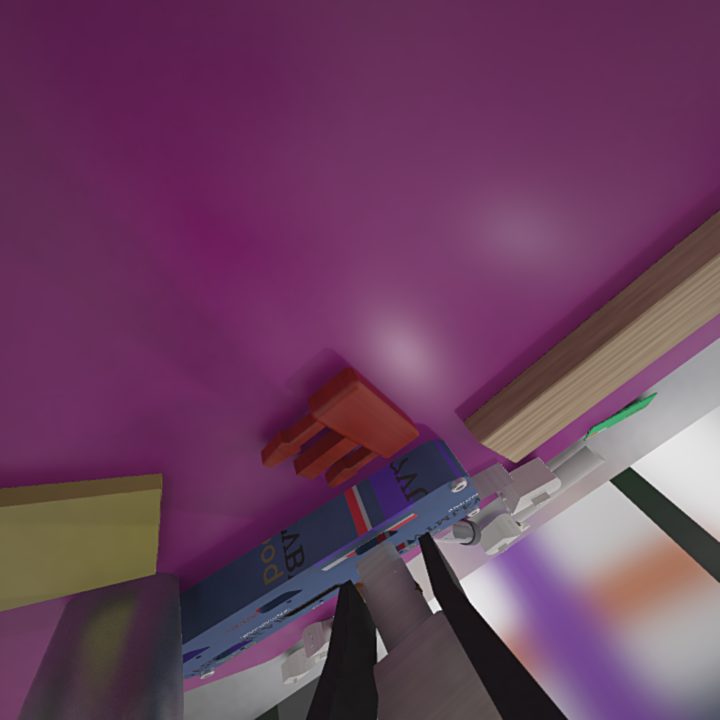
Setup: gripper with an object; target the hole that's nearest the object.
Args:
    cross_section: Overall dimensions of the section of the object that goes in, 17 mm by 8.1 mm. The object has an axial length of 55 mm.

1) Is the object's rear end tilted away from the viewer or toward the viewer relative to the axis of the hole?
Toward
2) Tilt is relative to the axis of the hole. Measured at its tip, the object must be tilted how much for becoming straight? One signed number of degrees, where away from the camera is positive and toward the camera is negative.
-2°
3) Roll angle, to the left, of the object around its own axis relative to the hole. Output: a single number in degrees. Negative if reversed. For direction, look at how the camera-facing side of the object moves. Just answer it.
0
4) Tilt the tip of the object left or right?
Right
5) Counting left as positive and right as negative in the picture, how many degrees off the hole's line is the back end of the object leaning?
-7°
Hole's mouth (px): [374, 542]
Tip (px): [371, 554]
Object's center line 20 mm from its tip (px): [401, 614]
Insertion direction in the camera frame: [-0.36, -0.61, 0.71]
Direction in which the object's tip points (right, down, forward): [-0.47, -0.53, 0.70]
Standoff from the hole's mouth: 3 mm
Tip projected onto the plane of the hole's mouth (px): [368, 545]
